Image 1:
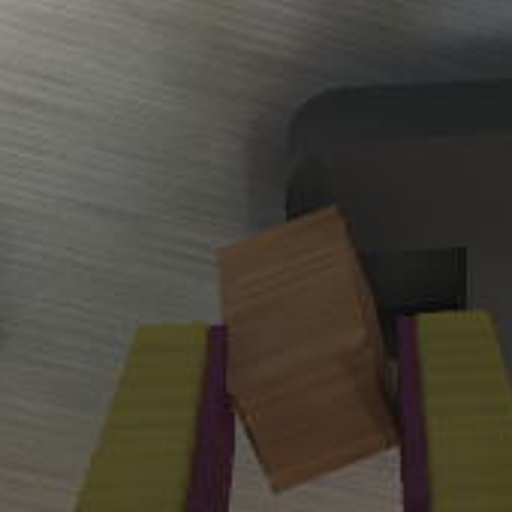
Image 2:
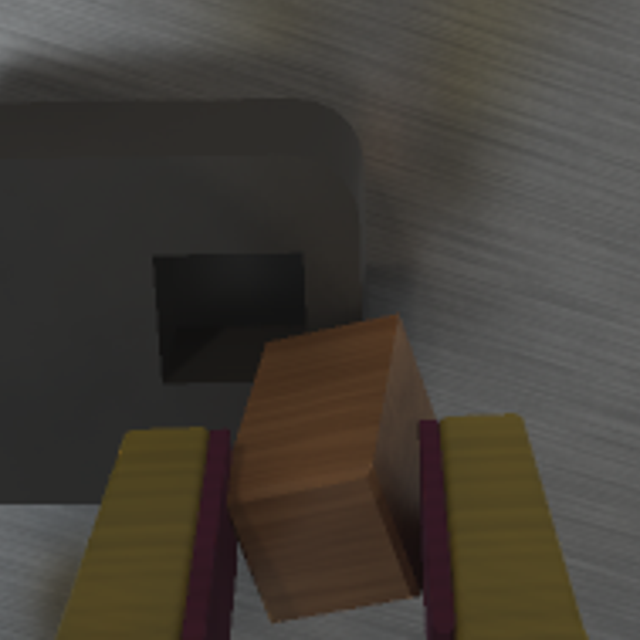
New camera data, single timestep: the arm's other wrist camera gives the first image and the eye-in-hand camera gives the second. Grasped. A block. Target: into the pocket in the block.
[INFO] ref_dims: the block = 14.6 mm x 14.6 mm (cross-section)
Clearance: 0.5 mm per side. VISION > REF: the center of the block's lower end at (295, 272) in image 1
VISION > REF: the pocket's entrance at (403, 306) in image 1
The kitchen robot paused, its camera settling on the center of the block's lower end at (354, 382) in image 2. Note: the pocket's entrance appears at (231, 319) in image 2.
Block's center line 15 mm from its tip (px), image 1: (310, 361)
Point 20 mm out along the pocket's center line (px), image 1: (419, 431)
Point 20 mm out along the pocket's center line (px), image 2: (205, 452)
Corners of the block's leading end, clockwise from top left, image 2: (275, 342), (395, 316), (432, 422), (315, 446)
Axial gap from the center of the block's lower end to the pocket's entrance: 1 mm
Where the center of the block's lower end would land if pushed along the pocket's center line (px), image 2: (355, 373)
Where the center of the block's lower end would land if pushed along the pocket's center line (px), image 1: (295, 264)
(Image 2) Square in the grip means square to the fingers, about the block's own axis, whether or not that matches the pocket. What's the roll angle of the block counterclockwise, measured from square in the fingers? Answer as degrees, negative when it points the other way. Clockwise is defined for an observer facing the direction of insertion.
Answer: +16.5
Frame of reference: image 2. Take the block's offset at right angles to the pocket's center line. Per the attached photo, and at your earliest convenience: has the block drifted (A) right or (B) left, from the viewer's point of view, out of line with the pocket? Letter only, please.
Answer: A
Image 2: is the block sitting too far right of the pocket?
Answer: yes
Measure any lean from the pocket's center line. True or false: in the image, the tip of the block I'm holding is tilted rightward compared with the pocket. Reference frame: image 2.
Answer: True
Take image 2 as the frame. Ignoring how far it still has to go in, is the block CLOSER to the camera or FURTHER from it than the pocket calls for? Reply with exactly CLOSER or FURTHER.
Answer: FURTHER
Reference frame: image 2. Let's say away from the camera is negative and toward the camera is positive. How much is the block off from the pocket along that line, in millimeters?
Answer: -5 mm
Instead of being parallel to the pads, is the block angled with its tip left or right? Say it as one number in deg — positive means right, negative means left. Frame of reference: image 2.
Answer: +7.7
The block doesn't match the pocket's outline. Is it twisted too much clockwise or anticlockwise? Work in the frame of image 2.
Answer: anticlockwise
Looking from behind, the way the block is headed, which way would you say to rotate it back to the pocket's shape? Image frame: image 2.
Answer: Clockwise.
